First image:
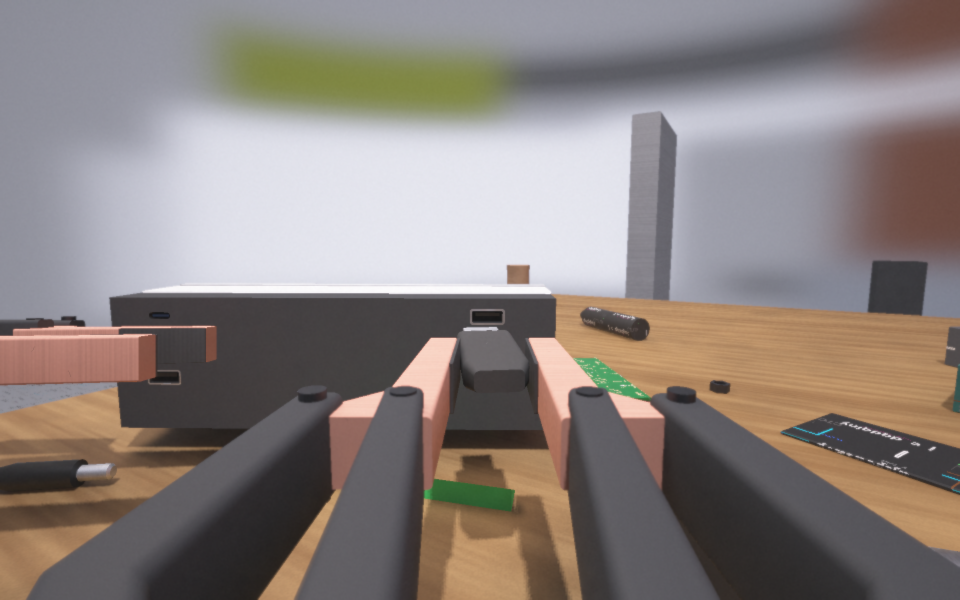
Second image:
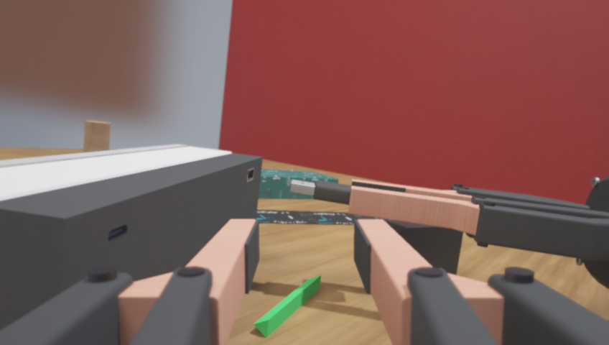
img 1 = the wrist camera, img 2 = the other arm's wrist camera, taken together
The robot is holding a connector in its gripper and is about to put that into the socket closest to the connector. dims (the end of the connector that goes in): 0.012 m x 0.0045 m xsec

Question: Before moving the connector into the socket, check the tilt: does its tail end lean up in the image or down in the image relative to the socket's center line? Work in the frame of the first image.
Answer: Down
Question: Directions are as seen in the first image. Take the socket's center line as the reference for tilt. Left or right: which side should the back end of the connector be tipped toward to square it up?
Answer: Left
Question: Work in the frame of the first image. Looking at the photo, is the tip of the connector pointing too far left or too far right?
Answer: It's pointing too far left.
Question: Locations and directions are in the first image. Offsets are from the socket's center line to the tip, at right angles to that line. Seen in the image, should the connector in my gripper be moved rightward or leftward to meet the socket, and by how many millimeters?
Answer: Rightward, 2.5 mm
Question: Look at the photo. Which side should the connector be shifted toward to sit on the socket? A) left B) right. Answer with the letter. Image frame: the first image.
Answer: B
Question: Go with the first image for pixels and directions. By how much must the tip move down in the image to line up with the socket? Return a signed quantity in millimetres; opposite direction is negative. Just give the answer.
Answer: -2.4
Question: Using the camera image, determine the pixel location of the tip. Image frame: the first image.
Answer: (480,333)
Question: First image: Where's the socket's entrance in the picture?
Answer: (487,316)
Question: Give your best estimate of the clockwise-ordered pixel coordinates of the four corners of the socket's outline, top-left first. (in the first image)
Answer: (472,310), (502,311), (502,322), (472,322)
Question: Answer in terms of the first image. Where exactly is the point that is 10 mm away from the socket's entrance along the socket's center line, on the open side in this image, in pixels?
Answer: (487,321)
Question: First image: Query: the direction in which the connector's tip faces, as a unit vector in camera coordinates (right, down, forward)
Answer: [-0.10, -0.16, 0.98]
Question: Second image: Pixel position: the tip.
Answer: (290,185)
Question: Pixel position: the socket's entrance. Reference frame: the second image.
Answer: (250,174)
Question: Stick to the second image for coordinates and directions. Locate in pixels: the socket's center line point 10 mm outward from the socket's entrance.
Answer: (269,177)
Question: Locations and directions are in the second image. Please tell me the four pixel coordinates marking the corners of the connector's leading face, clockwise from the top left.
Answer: (291,179), (290,188), (289,191), (291,182)
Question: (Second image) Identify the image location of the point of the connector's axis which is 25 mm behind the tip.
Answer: (339,193)
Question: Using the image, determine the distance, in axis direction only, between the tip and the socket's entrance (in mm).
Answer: 21.7 mm
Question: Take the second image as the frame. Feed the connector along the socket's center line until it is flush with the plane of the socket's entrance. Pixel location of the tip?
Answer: (248,179)
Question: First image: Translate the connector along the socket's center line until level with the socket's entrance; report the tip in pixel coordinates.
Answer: (481,322)
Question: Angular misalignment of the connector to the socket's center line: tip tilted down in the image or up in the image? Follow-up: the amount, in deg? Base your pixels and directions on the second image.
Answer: Up, 2 degrees
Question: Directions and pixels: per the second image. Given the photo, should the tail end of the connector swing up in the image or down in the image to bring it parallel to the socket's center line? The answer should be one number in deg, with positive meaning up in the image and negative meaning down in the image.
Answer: 2
